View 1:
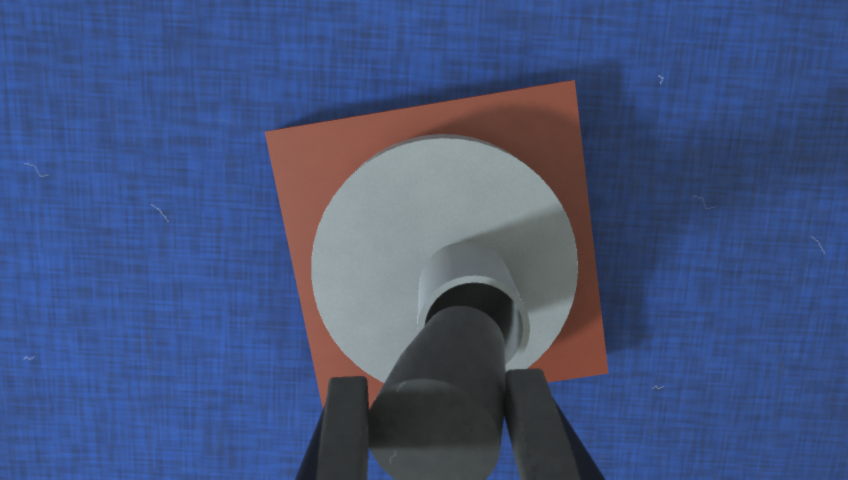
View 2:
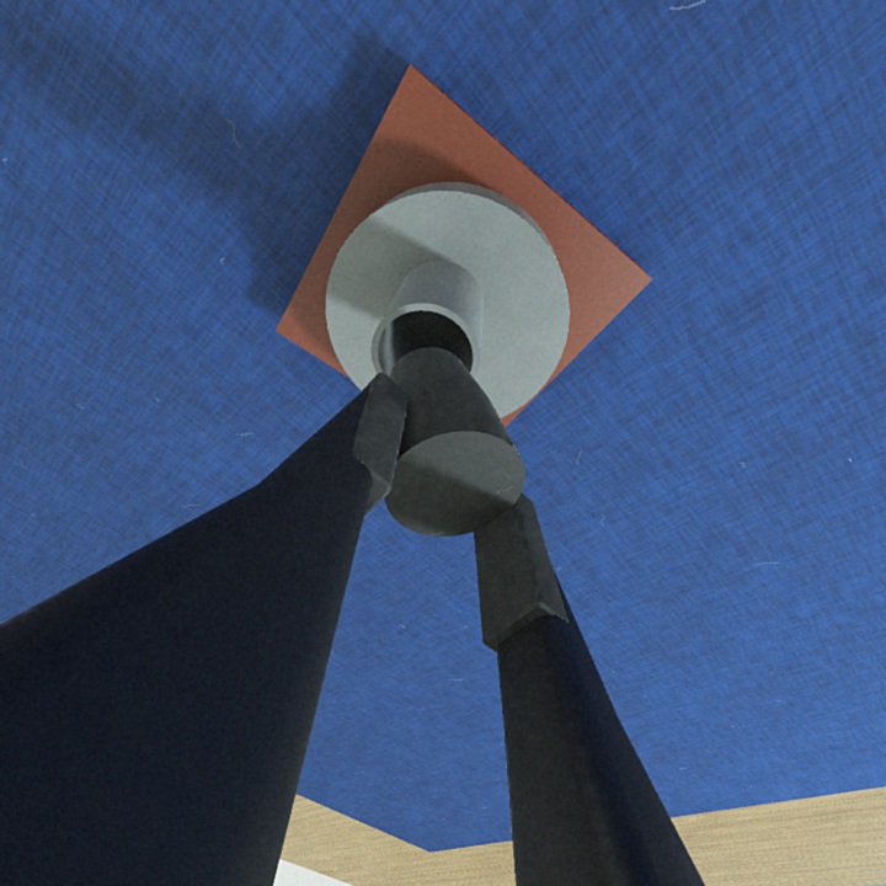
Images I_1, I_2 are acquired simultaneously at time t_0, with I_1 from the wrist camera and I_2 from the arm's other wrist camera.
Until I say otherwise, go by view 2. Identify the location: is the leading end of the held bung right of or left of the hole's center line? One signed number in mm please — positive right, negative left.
2.6
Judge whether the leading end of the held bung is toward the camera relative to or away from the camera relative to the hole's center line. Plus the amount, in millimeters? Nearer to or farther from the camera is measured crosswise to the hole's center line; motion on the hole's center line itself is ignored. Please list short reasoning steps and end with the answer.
View 2: leading end at (428, 383), hole at (425, 357)
View 1: leading end at (463, 342), hole at (473, 330)
Let g be the gap along the axis, d the offset away from view 2's camera, and s the offset to the right in view 2
s ≈ 2.6 mm
In view 2 it looks 6.0 mm out along the axis: 0.44 g + 0.9 d - 0.02 s = 6.0
In view 1 it looks 2.6 mm out along the axis: 0.34 g - 0.9 d + 0.29 s = 2.6
Solving: g = 10.1 mm, d = 1.8 mm
Answer: Away, 1.8 mm
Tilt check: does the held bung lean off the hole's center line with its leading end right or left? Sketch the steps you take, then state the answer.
Leading end at (428, 383)
30 mm back along its center line: (448, 461)
If it were straight, that would be at (409, 457)
The difference has a component of 39.0 px right
At about 5.07 px/mm, that's 39.0 / 5.07 = 7.7 mm
Its tail end leans asin(7.7 / 30) = 15° that way, so its leading end points left
Answer: Left
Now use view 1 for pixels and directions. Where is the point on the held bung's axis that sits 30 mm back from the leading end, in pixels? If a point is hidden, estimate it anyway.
(439, 414)
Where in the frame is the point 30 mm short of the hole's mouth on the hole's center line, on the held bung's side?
(483, 377)
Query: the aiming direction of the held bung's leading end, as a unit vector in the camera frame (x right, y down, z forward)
[0.21, -0.35, 0.91]
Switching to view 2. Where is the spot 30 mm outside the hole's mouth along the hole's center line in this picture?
(406, 418)
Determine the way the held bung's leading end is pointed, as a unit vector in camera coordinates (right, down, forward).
[-0.16, -0.61, 0.78]
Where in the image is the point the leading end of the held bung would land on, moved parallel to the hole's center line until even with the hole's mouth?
(432, 365)
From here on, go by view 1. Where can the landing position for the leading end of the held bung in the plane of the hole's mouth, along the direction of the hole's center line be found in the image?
(461, 329)
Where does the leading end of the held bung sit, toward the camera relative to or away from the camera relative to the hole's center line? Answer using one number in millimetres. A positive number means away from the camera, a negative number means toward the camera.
-0.8
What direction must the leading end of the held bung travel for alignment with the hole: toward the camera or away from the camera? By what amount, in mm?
Away, 0.8 mm
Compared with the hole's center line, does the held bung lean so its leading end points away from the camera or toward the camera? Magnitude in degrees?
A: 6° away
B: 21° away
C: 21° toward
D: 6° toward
D
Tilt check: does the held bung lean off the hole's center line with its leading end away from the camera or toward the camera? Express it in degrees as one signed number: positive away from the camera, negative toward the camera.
-6
